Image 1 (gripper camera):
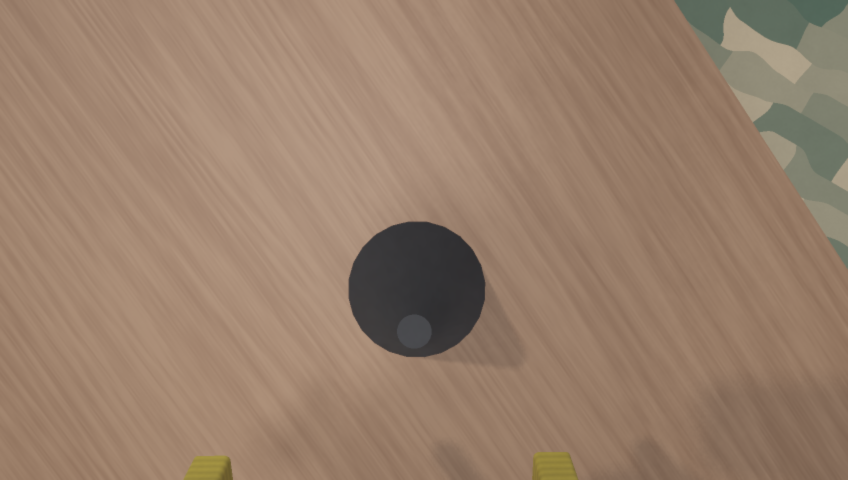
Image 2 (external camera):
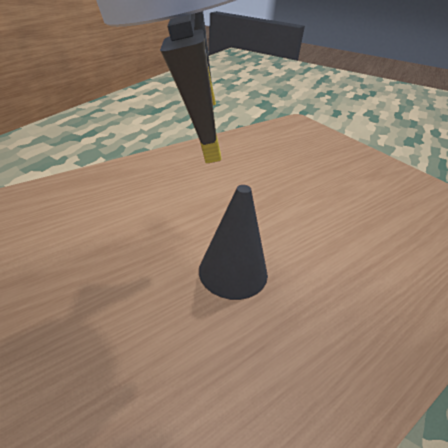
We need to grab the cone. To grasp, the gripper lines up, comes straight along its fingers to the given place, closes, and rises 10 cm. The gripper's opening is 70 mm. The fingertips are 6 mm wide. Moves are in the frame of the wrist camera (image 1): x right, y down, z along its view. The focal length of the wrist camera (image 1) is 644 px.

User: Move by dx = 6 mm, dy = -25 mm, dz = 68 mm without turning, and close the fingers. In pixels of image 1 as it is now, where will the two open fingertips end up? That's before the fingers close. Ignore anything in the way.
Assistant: (308, 324) and (514, 321)

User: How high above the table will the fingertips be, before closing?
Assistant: 51 mm

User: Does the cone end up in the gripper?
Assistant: Yes

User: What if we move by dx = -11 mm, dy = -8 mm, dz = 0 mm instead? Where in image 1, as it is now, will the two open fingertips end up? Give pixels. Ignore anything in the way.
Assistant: (184, 434) and (484, 431)
